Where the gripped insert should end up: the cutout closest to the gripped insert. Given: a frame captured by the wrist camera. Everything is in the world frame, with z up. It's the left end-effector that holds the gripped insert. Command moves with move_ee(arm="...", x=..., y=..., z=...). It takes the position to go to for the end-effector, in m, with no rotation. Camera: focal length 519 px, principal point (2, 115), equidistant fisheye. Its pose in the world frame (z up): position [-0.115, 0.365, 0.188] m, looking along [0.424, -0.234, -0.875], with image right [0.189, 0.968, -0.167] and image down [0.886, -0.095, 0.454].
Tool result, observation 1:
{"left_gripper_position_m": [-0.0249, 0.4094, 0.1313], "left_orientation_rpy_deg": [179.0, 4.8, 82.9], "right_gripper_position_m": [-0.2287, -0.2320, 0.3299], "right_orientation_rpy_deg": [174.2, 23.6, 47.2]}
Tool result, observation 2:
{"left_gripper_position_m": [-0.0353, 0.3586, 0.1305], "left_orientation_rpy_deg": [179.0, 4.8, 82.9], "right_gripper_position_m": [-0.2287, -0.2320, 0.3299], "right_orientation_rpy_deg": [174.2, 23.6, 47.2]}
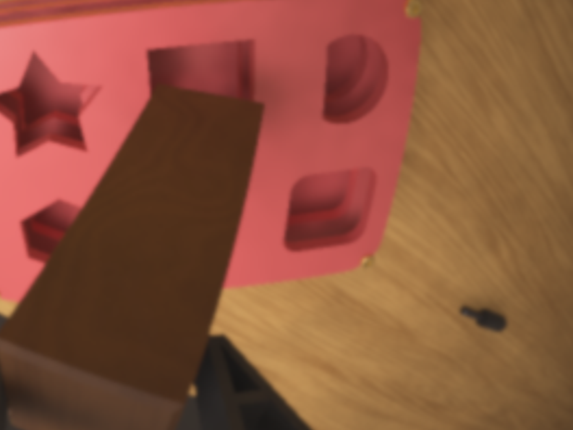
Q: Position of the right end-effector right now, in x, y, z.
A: [-0.2287, -0.2320, 0.3299]

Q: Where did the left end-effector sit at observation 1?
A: [-0.0249, 0.4094, 0.1313]

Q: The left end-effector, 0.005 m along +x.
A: move_ee(arm="left", x=-0.0303, y=0.3586, z=0.1305)
